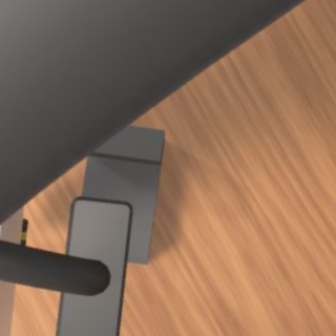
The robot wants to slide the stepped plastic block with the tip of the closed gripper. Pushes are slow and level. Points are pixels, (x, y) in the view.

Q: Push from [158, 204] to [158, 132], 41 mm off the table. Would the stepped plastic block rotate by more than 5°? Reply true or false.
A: true

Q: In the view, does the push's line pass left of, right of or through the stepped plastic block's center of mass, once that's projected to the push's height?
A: Right of it

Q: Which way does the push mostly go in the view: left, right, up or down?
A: up
